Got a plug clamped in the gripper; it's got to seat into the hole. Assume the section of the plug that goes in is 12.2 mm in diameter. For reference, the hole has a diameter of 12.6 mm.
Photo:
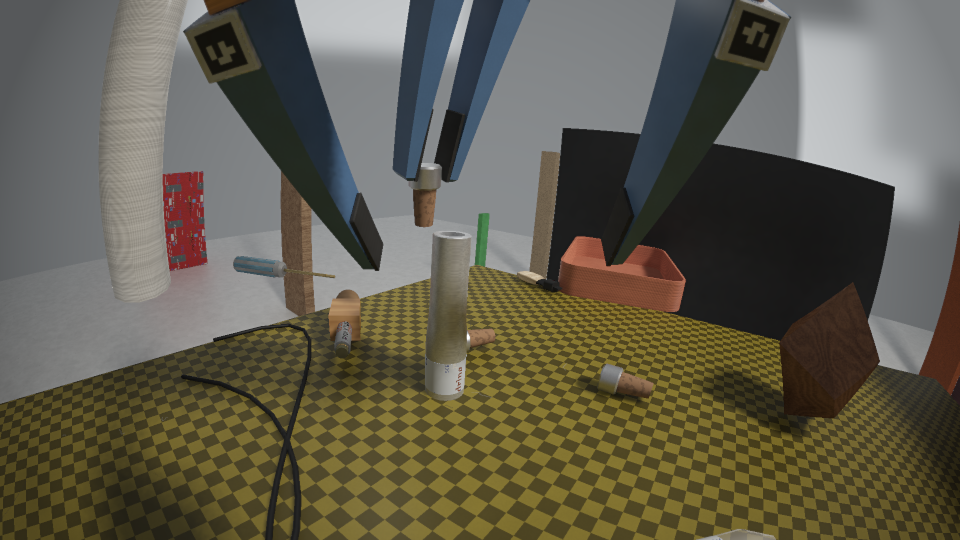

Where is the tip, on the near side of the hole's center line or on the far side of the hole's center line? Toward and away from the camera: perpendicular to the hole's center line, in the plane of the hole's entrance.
far side
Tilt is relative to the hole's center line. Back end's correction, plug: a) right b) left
a
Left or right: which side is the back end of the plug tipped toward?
Left
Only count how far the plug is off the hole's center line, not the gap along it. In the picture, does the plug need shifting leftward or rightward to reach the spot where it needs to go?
It needs shifting rightward.
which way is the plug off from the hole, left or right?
left
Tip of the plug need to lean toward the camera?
Yes
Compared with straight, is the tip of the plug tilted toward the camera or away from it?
The tip is tilted 9° away from the camera.
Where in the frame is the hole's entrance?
(452, 234)
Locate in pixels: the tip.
(423, 224)
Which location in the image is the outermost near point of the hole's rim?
(452, 236)
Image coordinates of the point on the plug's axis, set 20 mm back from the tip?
(424, 188)
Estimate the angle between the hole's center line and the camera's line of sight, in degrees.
80°
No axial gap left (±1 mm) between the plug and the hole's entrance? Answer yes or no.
yes
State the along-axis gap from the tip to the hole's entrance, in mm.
0.9 mm
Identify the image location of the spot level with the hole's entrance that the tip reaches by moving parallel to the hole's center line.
(423, 226)
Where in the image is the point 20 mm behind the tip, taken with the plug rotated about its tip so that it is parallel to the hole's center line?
(425, 187)
